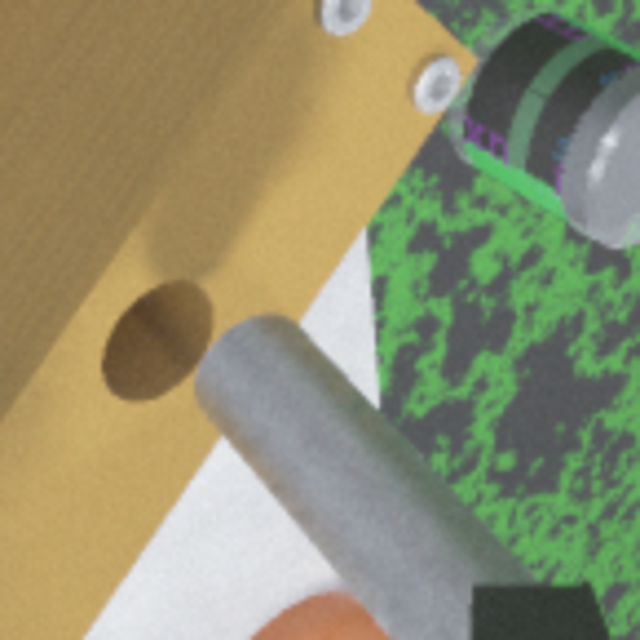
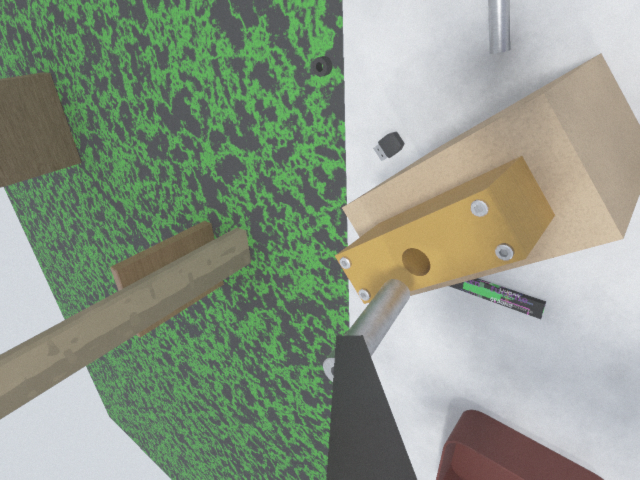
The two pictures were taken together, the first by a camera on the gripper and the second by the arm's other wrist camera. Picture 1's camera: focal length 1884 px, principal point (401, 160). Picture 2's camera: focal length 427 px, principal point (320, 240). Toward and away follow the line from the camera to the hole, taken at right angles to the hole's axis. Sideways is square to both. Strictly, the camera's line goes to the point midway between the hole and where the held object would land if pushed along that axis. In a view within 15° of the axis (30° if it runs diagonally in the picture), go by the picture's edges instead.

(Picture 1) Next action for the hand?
Tilt the held item's rear end 8° toward the top of the picture and 3° to the far side, pivoting on its leading end. Shift the held item 3.7 mm toward the bottom of the picture and 5.6 mm to the far side. Then push it straight in.
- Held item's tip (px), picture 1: (250, 367)
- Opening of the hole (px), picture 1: (159, 342)
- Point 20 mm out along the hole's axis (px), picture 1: (276, 438)
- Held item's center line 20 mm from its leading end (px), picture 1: (359, 491)
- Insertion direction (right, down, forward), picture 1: [-0.66, -0.41, 0.62]
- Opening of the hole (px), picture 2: (415, 262)
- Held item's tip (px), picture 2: (396, 291)
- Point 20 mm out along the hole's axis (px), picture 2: (393, 283)
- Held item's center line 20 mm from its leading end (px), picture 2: (378, 317)
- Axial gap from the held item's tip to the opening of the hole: 16.3 mm
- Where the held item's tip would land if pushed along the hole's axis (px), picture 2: (414, 273)
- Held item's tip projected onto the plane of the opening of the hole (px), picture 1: (154, 291)
